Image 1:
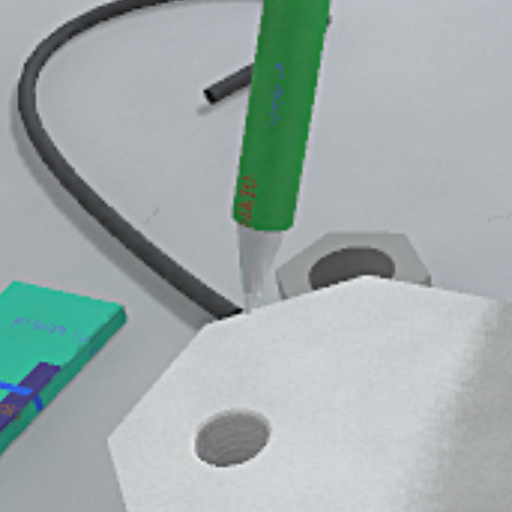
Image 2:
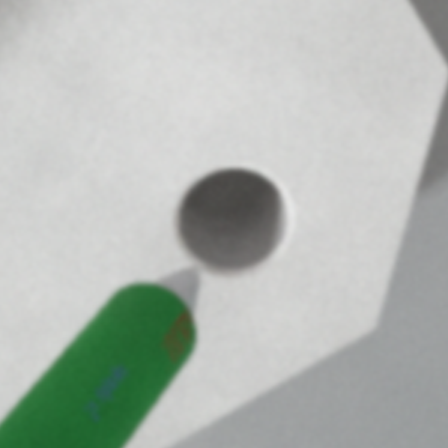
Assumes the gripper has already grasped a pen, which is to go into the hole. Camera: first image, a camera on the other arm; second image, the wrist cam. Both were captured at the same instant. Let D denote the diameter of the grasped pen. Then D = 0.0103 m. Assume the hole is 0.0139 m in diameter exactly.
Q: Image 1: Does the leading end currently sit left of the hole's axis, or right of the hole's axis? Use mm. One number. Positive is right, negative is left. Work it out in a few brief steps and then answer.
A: Leading end at (247, 313), hole at (230, 437)
Gap along the axis ≈ 28.2 mm
Pushed straight in, it lands at (275, 433)
Its miss has a component of 44.2 px right
Scale that way ≈ 5.53 px/mm
Offset = 44.2 / 5.53 = 8.0 mm
Final answer: 8.0
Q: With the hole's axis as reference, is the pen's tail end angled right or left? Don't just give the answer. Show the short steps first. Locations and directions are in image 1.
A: Leading end at (247, 313)
50 mm back along its center line: (292, 30)
If it were straight, that would be at (187, 52)
The difference has a component of 110.4 px right
At about 6.57 px/mm, that's 110.4 / 6.57 = 16.8 mm
Its tail end leans asin(16.8 / 50) = 20° that way, so its leading end points left
Final answer: right
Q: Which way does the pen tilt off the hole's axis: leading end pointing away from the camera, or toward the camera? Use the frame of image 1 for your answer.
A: toward
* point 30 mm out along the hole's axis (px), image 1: (197, 309)
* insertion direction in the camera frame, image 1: [0.10, 0.80, 0.59]
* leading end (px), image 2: (198, 267)
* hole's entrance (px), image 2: (234, 221)
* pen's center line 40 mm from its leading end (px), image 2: (75, 420)
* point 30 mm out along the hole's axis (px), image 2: (260, 311)
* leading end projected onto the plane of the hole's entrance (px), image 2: (179, 187)
